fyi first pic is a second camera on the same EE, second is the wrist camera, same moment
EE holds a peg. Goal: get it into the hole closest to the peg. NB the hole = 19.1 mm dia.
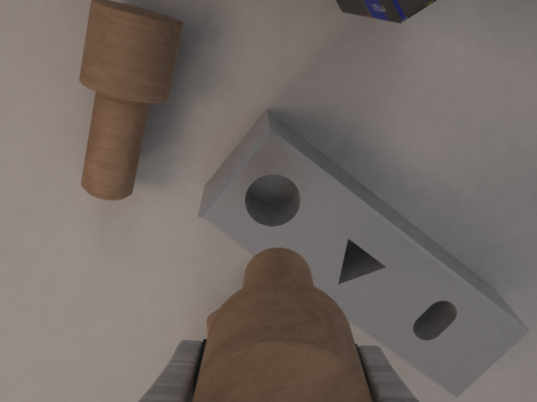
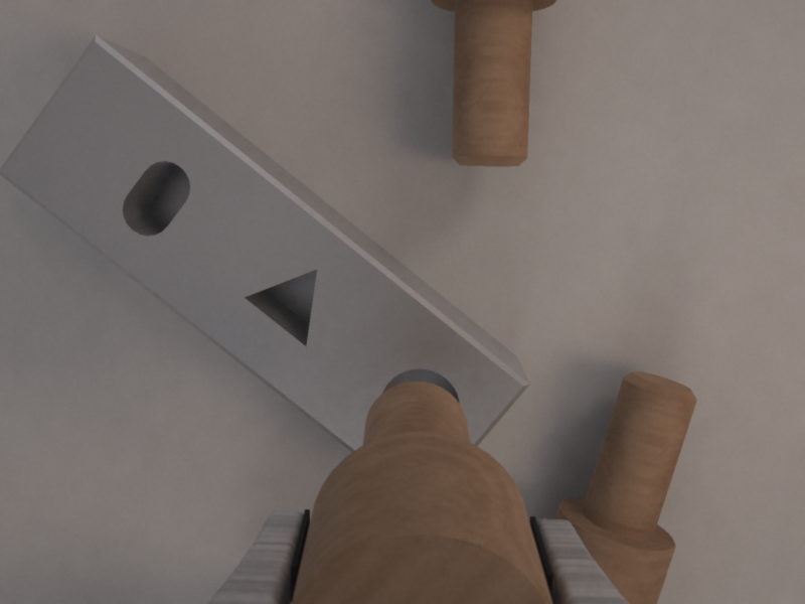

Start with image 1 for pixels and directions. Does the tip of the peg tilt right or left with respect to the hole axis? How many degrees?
right, 2°

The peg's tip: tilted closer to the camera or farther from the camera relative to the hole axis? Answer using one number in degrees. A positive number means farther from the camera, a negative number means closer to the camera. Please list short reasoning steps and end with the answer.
Tip at [277, 277]
50 mm back along its center line: [280, 373]
If it were straight, that would be at [290, 397]
The difference has a component of 24.3 px closer to the camera
At about 4.24 px/mm, that's 24.3 / 4.24 = 5.7 mm
Its rear end leans asin(5.7 / 50) = 7° that way, so its tip points farther from the camera
So: +7

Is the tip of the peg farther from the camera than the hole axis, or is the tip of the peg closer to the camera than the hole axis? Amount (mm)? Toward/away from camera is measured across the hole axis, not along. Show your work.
Image 1: tip at [277, 277], hole at [272, 200]
Image 2: tip at [416, 425], hole at [419, 408]
Let g be the gap along the axis, d the offset away from image 1's camera, and s the offset to the right in image 1
s ≈ -1.2 mm
In image 1 it looks 21.3 mm out along the axis: 0.35 g + 0.94 d + 0.01 s = 21.3
In image 2 it looks 3.2 mm out along the axis: 0.25 g - 0.95 d + 0.19 s = 3.2
Solving: g = 41.4 mm, d = 7.3 mm
So: farther, 7.3 mm
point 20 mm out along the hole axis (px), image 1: [275, 223]
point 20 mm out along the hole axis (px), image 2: [417, 432]
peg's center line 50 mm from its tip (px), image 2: [420, 573]
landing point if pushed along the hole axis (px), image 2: [421, 377]
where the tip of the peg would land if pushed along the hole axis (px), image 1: [271, 221]

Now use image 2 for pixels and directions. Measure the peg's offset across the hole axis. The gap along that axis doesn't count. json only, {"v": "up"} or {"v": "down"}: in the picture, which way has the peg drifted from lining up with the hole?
{"v": "up"}

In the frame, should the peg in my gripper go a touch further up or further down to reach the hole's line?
down

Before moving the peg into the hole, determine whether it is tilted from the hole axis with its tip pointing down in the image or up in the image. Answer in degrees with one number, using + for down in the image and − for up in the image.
-6

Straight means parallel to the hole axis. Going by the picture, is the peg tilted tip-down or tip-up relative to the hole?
tip-up
